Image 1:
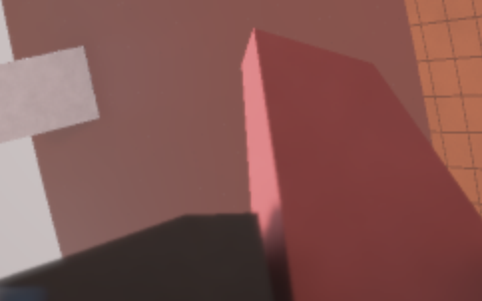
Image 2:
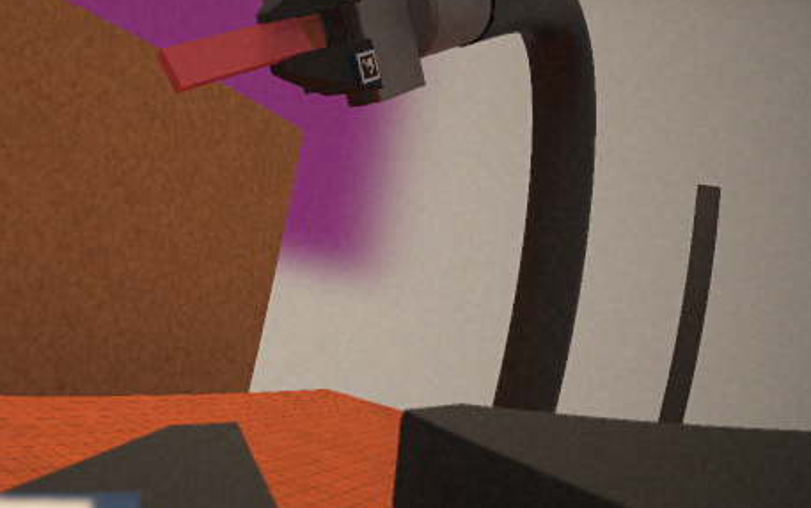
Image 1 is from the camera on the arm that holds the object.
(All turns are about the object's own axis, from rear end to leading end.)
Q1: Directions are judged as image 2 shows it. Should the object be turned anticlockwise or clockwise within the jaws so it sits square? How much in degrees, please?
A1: 19 deg clockwise
